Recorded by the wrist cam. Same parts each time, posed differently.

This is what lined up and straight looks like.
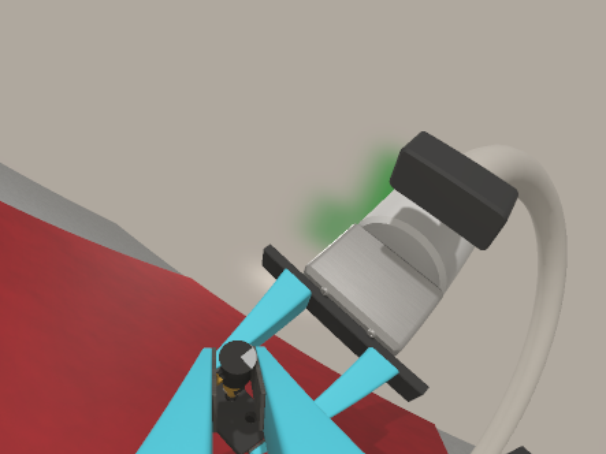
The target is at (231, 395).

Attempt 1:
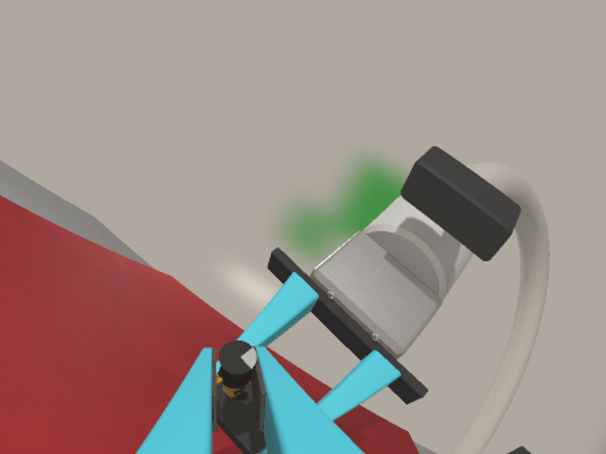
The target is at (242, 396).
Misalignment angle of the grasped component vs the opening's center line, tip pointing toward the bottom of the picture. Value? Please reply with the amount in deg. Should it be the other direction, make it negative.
0

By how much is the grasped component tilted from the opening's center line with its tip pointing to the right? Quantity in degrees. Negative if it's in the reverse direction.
+5

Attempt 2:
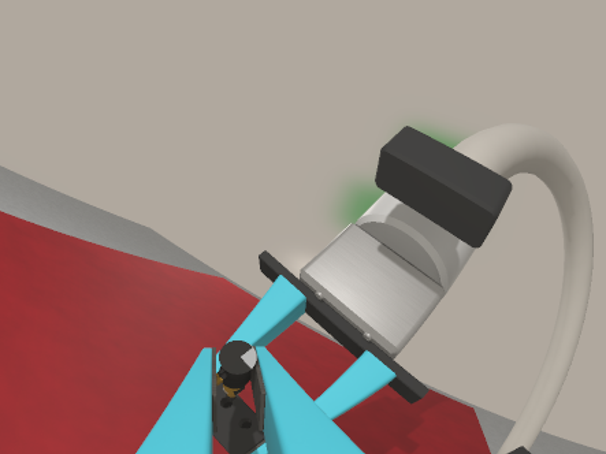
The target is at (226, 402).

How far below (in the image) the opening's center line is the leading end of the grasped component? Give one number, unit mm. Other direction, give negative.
-2.2

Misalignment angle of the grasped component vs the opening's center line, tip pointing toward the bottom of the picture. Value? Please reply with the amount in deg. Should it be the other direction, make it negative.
0

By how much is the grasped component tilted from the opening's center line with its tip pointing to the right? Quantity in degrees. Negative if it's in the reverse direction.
-7
